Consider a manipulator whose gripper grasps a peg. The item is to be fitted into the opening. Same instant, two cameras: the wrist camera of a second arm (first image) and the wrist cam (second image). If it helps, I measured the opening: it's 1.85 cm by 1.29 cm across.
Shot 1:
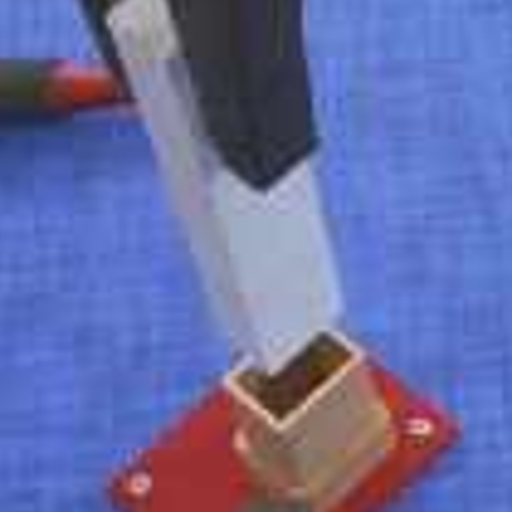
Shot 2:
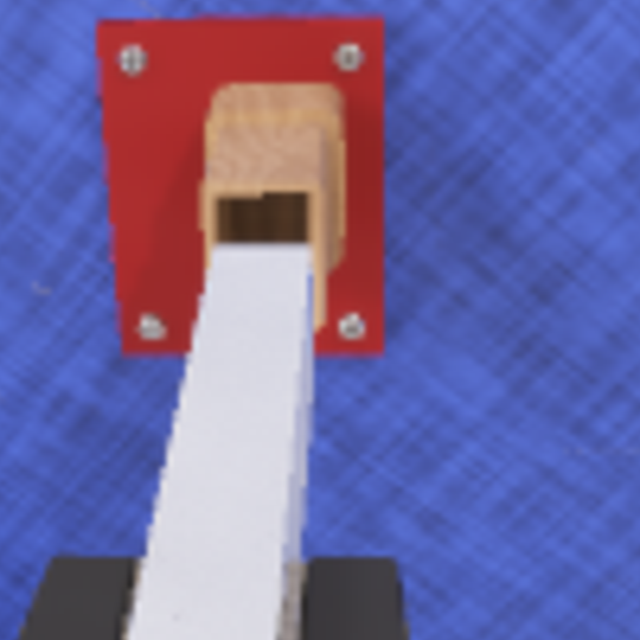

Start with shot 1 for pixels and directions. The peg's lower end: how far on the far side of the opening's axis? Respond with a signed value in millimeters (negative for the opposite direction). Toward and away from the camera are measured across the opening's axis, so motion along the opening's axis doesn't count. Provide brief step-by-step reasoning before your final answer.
Shot 1: tip at (284, 325), opening at (293, 367)
Shot 2: tip at (265, 309), opening at (263, 257)
Let g be the gap along the axis, d the offset away from shot 1's camera, and s the offset to the right in shot 1
s ≈ 0.7 mm
In shot 1 it looks 7.5 mm out along the axis: 0.52 g + 0.85 d = 7.5
In shot 2 it looks 6.5 mm out along the axis: 0.42 g - 0.3 d - 0.86 s = 6.5
Solving: g = 16.2 mm, d = -1.1 mm
So: -1.1
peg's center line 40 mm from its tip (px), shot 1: (243, 188)
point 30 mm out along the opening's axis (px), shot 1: (265, 277)
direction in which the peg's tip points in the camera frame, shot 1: [0.03, 0.50, 0.87]
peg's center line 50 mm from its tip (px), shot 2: (232, 538)
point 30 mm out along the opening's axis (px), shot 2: (246, 363)
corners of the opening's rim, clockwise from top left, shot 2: (212, 194), (310, 193), (313, 318), (219, 318)
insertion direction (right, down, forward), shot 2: [0.00, -0.52, 0.85]
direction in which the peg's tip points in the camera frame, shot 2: [0.00, -0.52, 0.85]
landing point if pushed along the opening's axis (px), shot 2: (273, 256)
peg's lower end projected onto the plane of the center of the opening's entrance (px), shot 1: (298, 371)
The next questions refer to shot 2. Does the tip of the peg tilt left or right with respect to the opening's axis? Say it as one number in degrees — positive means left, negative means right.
0
